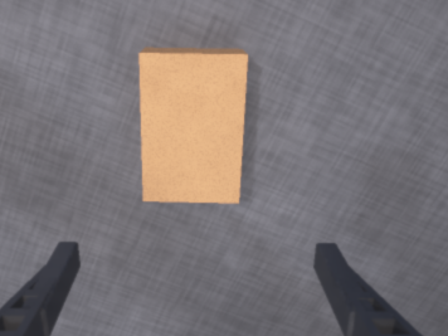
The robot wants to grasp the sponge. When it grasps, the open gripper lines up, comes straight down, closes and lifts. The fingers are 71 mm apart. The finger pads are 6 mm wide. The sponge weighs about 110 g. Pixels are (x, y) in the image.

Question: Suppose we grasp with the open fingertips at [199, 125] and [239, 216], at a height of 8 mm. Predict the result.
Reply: A finger hits the sponge on the way in.
